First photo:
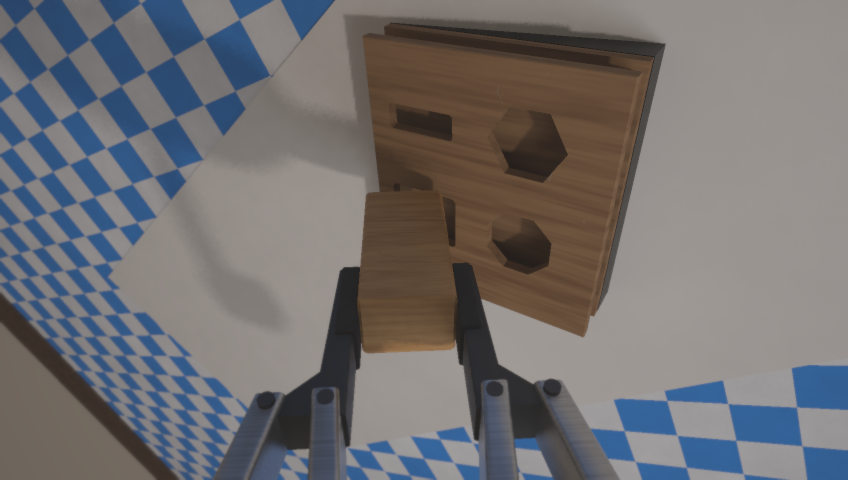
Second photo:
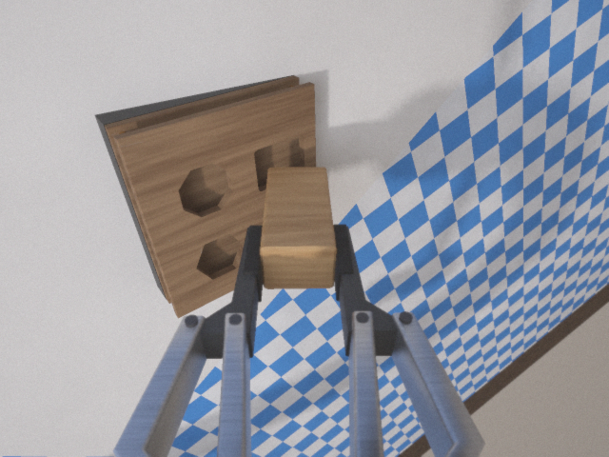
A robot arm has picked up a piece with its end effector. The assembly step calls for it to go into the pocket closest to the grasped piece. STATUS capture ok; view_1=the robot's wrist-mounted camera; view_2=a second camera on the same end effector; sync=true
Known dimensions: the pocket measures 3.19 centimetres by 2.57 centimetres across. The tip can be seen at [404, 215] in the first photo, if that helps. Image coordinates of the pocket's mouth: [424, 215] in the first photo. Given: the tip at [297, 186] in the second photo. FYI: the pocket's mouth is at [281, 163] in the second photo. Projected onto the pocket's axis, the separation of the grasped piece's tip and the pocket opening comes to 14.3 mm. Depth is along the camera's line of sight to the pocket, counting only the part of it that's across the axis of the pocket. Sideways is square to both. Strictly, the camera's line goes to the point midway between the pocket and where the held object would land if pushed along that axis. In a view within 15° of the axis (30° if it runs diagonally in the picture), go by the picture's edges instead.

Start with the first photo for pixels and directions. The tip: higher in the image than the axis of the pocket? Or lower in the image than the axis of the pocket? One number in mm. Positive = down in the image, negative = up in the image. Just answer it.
-5.9

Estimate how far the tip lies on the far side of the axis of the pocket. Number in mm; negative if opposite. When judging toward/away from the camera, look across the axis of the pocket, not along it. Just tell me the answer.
-5.8

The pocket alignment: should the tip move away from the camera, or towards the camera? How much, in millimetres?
away, 5.8 mm

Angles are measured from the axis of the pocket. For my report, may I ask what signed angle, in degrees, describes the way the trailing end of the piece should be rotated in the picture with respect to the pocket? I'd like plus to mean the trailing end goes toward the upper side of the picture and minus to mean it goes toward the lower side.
+25°

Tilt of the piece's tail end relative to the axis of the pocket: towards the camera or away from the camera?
towards

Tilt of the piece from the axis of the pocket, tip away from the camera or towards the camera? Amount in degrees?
away, 25°

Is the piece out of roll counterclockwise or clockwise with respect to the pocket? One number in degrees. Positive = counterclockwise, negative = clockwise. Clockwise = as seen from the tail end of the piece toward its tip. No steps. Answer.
-2

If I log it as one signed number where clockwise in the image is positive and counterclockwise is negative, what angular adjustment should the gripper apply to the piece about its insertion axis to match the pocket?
-2°
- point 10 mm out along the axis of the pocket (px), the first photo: [412, 226]
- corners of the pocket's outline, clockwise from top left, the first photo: [393, 182], [455, 200], [455, 248], [397, 228]
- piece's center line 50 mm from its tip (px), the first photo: [407, 295]
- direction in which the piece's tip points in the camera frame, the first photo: [-0.05, -0.59, 0.81]
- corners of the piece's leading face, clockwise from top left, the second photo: [269, 168], [324, 167], [323, 203], [271, 203]
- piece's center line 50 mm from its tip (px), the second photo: [298, 246]
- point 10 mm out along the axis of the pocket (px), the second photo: [291, 170]
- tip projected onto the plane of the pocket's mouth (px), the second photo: [283, 175]
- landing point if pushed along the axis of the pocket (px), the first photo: [422, 199]
